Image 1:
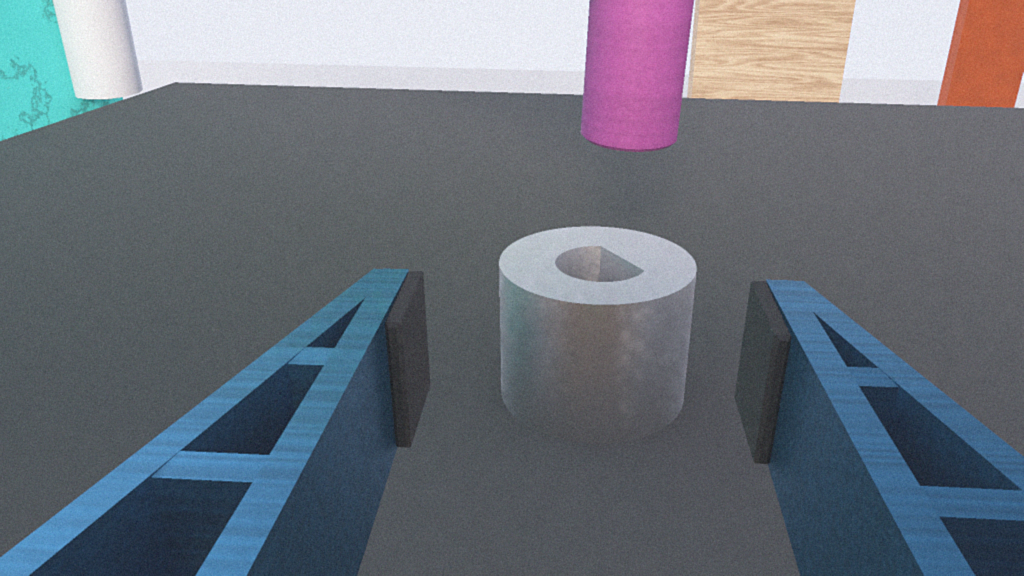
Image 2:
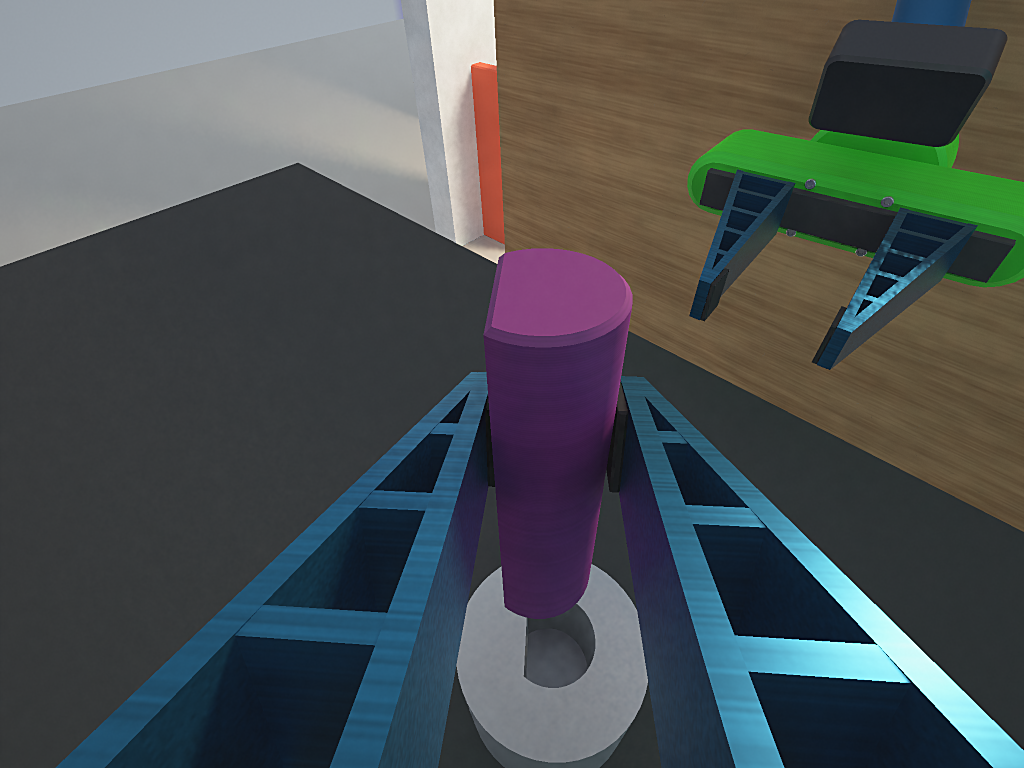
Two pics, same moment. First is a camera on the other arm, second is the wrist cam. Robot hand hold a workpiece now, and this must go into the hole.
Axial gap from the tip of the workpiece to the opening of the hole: 39.1 mm
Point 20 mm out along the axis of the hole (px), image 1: [603, 200]
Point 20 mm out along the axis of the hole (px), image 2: [552, 614]
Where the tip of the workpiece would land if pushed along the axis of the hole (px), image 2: [536, 622]

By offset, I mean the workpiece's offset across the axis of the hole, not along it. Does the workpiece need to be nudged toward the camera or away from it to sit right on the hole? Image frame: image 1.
Away from it

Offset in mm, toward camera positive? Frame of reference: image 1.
0.8 mm
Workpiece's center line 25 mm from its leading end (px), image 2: [538, 514]
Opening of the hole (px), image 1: [600, 263]
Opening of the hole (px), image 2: [551, 638]

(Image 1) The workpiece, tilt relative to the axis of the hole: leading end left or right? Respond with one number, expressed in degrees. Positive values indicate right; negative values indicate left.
-2
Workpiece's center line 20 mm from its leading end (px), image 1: [635, 65]

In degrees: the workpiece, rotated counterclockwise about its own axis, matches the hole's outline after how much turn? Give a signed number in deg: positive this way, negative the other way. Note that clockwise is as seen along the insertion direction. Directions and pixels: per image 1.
0
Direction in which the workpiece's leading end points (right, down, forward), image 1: [-0.02, 0.88, 0.48]
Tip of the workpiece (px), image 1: [628, 137]
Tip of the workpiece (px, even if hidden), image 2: [537, 568]
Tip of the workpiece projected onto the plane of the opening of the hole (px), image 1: [621, 265]
